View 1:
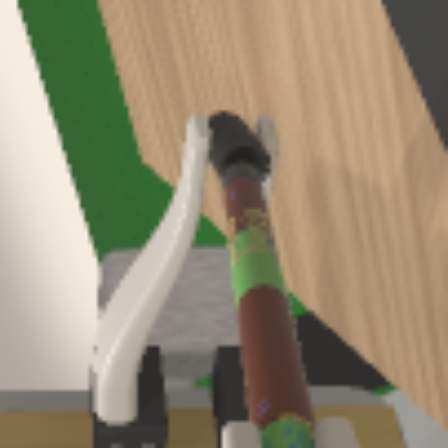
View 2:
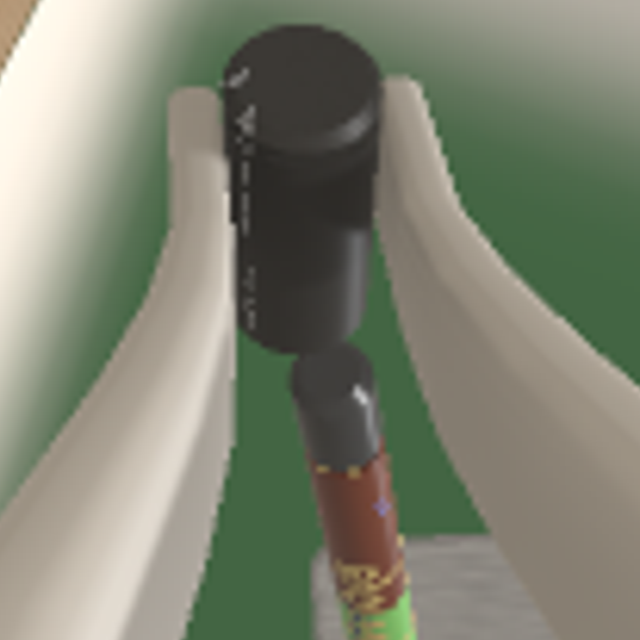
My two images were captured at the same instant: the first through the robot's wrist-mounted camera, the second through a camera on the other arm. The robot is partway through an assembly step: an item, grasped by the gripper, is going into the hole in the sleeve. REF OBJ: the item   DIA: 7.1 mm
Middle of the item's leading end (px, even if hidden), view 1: (241, 179)
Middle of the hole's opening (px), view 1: (244, 166)
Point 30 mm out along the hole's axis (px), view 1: (274, 210)
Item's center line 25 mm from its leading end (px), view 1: (248, 221)
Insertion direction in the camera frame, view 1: [-0.15, -0.31, 0.94]
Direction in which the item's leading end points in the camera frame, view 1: [-0.03, -0.32, 0.95]
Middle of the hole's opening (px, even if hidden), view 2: (296, 294)
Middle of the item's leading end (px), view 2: (330, 372)
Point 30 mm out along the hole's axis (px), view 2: (291, 477)
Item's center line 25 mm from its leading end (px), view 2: (356, 511)
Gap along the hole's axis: 13.7 mm
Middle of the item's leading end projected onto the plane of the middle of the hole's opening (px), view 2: (335, 281)
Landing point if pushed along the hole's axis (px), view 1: (229, 161)
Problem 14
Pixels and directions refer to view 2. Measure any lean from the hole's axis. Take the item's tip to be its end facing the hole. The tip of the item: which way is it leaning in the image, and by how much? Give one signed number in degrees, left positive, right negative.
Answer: 7°
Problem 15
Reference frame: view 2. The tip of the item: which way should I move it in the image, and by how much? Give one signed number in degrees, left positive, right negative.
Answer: -7°
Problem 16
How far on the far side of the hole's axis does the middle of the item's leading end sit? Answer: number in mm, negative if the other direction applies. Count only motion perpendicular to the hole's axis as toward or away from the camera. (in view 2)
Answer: 1.4
